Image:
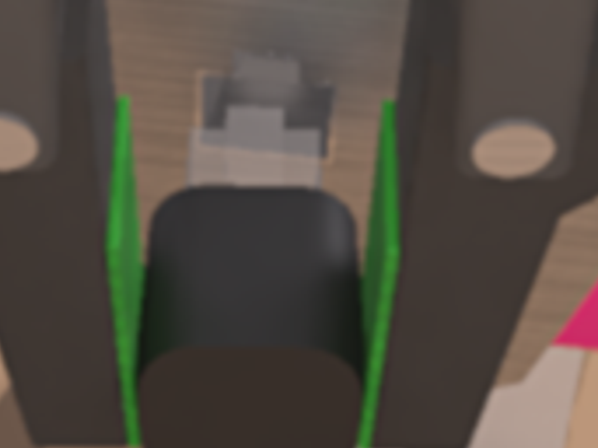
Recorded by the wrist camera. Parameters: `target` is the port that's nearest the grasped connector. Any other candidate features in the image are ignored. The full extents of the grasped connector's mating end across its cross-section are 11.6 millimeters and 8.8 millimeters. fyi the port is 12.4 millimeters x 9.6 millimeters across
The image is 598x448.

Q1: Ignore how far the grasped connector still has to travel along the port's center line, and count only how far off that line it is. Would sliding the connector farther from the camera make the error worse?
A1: Yes
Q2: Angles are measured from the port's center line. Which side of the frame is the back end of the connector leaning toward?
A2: Right
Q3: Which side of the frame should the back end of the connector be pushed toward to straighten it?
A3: Left
